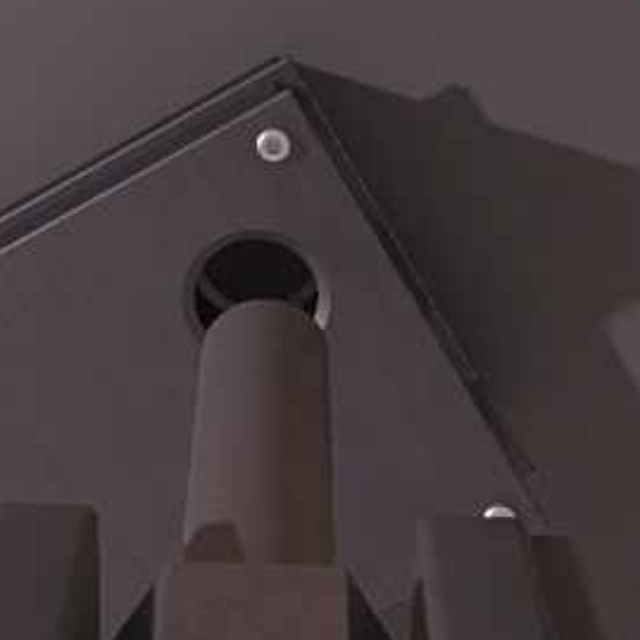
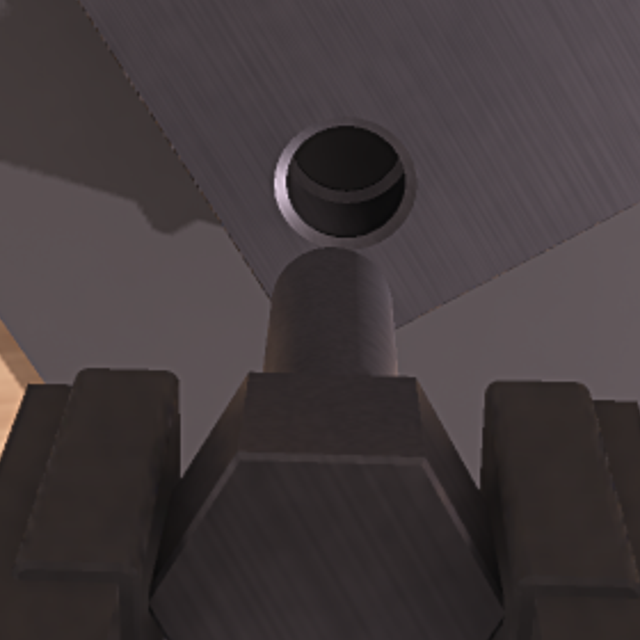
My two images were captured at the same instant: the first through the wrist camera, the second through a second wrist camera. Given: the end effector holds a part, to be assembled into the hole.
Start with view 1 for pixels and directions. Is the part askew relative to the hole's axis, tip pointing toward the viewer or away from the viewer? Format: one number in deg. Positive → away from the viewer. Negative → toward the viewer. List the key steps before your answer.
If it were straight, the part would be seen about 22° from end-on
It's seen about 29° from end-on
Its back end leans 29 - 22 = 7° away from the viewer, so its tip points toward the viewer
So: -7

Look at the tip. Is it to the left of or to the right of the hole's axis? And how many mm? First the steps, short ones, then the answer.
Tip at [266, 347], hole at [255, 299]
Gap along the axis ≈ 29.2 mm
Pushed straight in, it lands at [267, 266]
Its miss has a component of 10.9 px to the right
Scale that way ≈ 7.29 px/mm
Offset = 10.9 / 7.29 = 1.5 mm
So: Right, 1.5 mm

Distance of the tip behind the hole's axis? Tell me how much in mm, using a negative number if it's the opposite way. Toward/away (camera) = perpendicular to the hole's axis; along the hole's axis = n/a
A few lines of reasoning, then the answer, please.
View 1: tip at [266, 347], hole at [255, 299]
View 2: tip at [331, 300], hole at [345, 184]
Let g be the gap along the axis, d the offset away from view 1's camera, and s the offset to the right in view 1
s ≈ 1.5 mm
In view 1 it looks 5.8 mm out along the axis: 0.36 g + 0.93 d - 0.01 s = 5.8
In view 2 it looks 14.9 mm out along the axis: 0.36 g - 0.93 d - 0.01 s = 14.9
Solving: g = 28.8 mm, d = -4.9 mm
So: -4.9
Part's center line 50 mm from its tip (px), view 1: [257, 596]
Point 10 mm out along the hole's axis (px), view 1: [254, 326]
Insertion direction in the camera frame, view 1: [0.02, -0.31, 0.95]
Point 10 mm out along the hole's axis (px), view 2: [345, 210]
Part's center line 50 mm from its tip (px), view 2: [329, 453]
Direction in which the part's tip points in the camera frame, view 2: [0.01, -0.19, 0.98]
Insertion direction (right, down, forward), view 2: [0.02, -0.30, 0.95]
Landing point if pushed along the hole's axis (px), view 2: [334, 215]

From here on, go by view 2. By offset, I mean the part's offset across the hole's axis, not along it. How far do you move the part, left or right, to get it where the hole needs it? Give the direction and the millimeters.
1.5 mm right

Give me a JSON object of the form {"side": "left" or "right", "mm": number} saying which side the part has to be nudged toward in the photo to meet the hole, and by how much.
{"side": "right", "mm": 1.5}

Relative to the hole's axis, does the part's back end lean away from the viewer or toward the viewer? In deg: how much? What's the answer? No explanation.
Toward, 7 deg

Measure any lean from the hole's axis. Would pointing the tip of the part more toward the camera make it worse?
No
